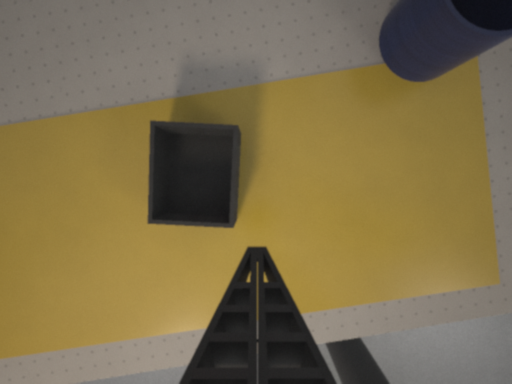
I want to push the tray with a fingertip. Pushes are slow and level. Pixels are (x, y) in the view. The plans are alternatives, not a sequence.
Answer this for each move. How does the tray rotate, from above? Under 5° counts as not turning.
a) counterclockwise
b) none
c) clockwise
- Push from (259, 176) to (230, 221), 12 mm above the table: c
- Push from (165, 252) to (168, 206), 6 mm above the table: c
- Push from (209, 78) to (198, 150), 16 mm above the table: b
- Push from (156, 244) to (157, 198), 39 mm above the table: c
